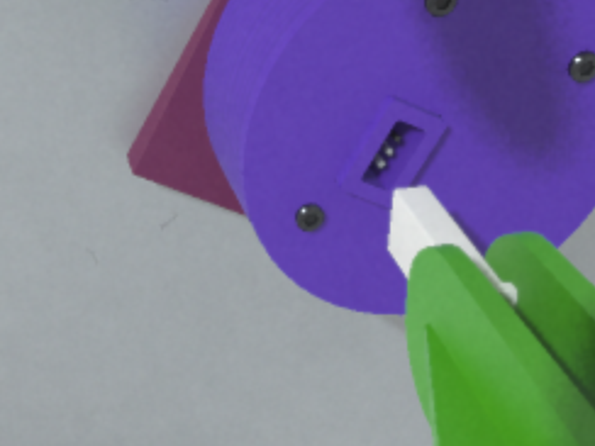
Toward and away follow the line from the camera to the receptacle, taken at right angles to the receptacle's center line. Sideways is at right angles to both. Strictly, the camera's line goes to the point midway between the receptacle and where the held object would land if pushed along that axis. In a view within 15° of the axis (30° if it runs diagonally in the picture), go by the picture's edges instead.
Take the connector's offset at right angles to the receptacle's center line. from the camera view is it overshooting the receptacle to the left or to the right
to the left

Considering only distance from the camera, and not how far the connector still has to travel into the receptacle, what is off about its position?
It is too far from the camera

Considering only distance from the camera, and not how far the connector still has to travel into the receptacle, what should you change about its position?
Move it closer to the camera

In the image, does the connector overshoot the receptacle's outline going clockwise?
No.

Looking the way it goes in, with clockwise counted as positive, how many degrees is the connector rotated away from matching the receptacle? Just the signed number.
-28
